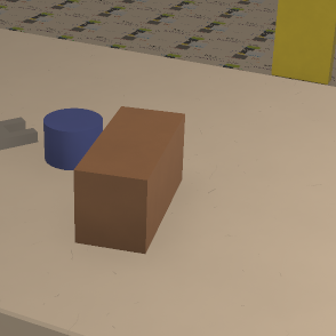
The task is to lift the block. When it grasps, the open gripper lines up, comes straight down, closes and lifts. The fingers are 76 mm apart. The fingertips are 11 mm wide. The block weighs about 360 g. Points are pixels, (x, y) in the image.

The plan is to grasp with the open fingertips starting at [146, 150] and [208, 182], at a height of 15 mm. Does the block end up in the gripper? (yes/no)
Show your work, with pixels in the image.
Way in: clear.
The fingers overlap it by 46 mm from their tips.
They meet a corner or a slope.
That's too steep for friction to hold.
Answer: no
